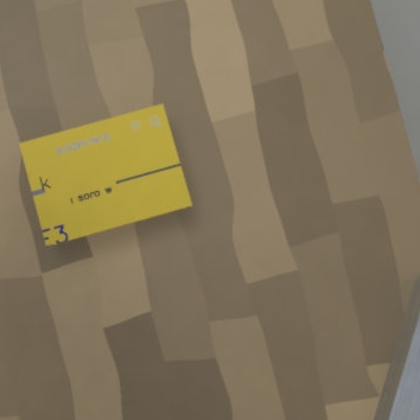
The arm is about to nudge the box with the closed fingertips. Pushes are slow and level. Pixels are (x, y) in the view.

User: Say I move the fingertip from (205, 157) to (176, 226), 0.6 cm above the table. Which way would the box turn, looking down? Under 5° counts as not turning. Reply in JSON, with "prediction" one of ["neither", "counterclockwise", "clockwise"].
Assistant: {"prediction": "clockwise"}
